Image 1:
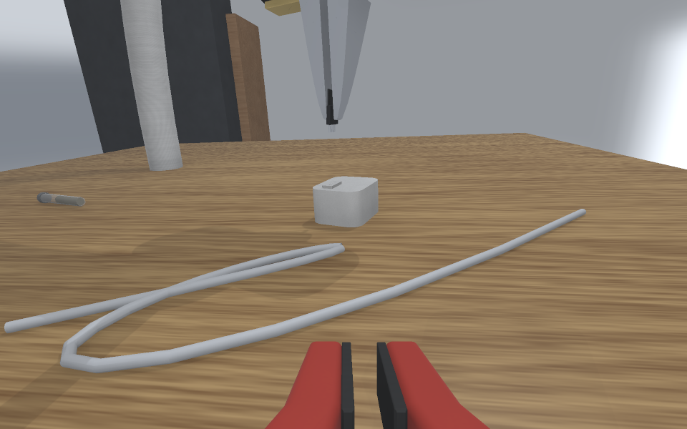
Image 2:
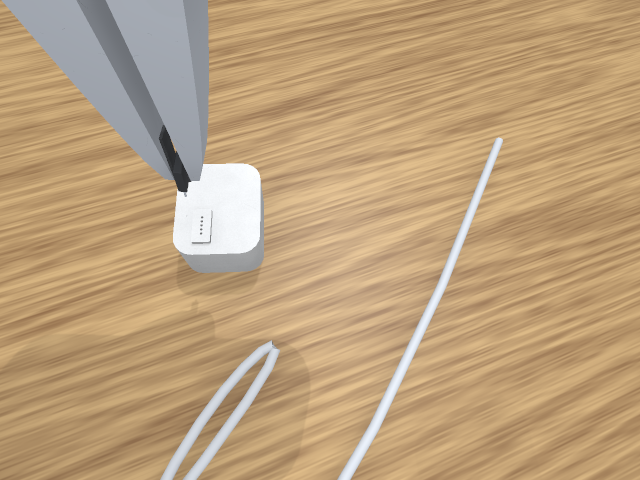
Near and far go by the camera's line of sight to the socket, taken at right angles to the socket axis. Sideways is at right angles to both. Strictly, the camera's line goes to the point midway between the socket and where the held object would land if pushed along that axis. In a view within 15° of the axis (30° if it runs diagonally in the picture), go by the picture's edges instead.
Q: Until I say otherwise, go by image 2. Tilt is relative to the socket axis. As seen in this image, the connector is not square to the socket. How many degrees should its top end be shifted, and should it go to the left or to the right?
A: 5 degrees, to the left

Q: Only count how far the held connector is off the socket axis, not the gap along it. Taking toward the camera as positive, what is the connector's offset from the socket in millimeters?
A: 3 mm

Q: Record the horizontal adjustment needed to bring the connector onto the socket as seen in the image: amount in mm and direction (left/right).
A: 2 mm left
